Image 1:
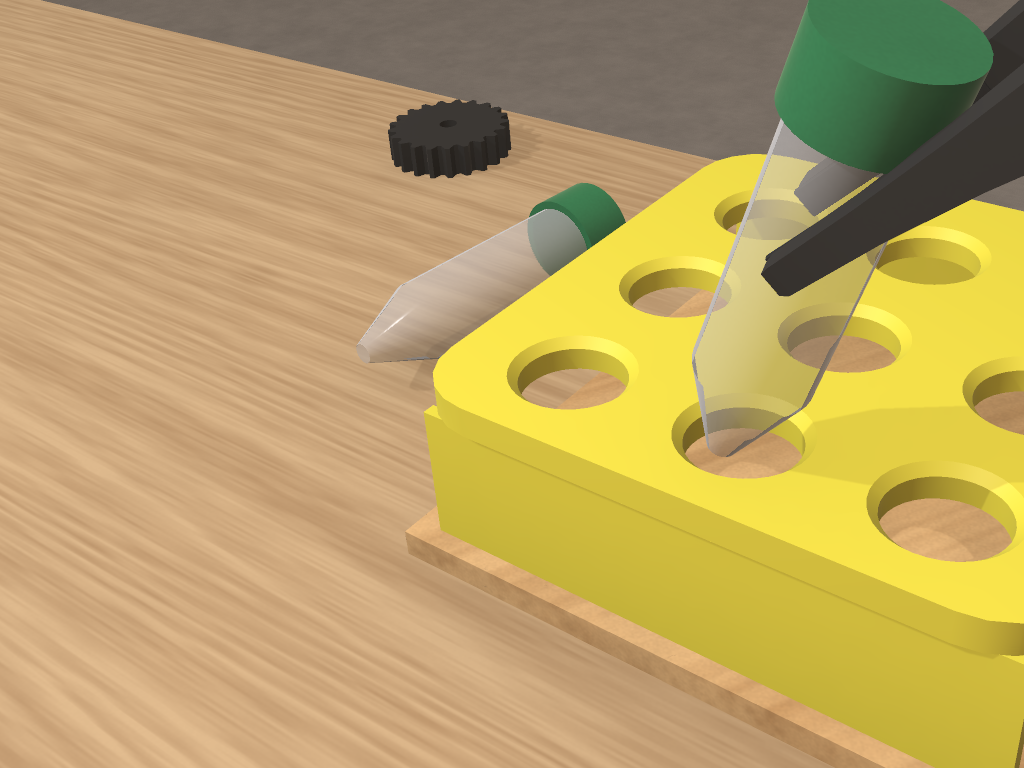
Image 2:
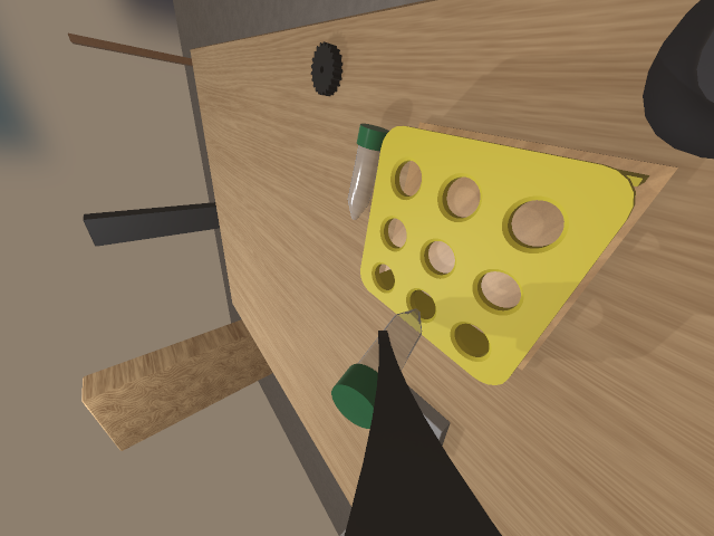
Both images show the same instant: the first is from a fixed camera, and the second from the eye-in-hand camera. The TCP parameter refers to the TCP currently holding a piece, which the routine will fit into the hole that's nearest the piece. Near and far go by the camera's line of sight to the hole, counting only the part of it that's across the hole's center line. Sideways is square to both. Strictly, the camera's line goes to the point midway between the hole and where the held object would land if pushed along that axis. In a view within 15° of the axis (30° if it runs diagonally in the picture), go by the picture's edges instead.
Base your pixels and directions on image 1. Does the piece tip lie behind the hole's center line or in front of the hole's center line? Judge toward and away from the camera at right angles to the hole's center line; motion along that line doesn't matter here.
in front

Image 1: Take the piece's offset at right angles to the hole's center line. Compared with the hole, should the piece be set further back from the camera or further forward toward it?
Further back

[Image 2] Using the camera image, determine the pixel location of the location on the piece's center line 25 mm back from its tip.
(403, 331)

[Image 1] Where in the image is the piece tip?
(721, 445)

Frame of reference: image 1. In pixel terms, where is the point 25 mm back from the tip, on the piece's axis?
(763, 348)

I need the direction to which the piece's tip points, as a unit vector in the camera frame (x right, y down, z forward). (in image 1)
[-0.17, 0.69, 0.71]

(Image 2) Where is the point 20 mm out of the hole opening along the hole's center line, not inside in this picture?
(402, 315)

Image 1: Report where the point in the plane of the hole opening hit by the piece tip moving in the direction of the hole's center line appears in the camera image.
(721, 450)

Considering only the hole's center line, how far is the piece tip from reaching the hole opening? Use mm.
1 mm

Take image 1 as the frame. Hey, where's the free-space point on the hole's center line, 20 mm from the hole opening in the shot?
(745, 342)

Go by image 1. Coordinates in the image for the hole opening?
(743, 433)

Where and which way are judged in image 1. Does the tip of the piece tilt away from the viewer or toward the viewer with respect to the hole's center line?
away

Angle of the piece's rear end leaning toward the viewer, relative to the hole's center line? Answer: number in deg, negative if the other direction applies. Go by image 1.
10

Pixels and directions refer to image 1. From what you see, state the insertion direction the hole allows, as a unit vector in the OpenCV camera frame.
[0.08, 0.82, 0.56]

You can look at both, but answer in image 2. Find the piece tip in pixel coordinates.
(416, 312)

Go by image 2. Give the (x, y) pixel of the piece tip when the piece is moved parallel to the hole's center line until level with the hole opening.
(417, 311)

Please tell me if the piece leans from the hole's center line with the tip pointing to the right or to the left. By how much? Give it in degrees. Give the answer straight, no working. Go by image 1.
16° left

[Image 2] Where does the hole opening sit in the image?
(420, 305)

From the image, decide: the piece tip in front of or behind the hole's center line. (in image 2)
behind

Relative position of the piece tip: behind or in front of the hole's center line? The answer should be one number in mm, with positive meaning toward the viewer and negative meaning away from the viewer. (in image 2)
-6

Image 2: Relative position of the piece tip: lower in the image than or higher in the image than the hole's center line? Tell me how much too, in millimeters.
3 mm lower

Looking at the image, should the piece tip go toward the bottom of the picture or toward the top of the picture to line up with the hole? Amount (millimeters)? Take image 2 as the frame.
3 mm up
